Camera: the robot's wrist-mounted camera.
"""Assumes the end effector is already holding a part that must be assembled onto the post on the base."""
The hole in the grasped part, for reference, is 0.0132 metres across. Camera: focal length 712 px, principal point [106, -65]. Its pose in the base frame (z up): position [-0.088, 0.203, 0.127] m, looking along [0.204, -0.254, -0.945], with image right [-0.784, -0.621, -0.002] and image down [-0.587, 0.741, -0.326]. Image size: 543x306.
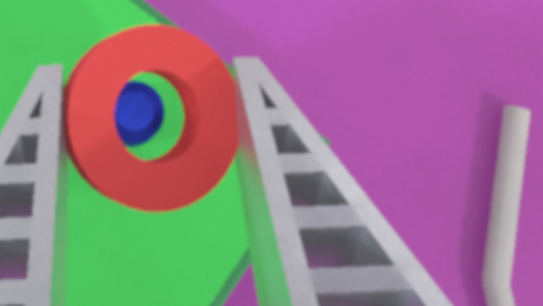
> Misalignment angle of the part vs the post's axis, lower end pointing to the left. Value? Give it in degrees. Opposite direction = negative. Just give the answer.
14
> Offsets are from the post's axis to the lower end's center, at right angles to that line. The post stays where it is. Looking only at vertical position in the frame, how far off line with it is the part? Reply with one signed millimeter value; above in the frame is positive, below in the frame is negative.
-1.7 mm
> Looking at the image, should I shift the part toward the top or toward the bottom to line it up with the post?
Shift it toward the top of the image.
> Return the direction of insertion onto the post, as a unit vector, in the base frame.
[0.00, 0.00, -1.00]
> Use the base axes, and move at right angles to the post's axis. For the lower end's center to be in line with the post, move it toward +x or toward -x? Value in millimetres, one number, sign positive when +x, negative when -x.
1.9
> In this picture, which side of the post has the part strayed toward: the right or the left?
It has strayed toward the right.
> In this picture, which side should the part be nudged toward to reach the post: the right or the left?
It should be nudged toward the left.
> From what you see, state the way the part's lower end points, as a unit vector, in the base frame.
[0.24, 0.09, -0.97]
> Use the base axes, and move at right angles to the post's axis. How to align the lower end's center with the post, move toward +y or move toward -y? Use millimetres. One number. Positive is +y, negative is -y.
-0.7
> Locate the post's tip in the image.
[134, 110]
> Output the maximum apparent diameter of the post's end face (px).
40 px
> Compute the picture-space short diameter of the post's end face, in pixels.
39 px
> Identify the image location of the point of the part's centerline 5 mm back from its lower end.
[153, 115]
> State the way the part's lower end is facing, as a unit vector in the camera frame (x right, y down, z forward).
[-0.24, 0.24, 0.94]
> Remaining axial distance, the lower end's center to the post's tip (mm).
Unclear from nearly end-on: probably 1 to 14 mm. A look from the side would settle it.
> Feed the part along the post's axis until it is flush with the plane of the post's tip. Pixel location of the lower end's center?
[140, 121]
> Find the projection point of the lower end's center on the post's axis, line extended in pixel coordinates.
[136, 104]
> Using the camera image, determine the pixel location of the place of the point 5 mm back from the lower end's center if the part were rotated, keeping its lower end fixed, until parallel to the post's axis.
[145, 112]
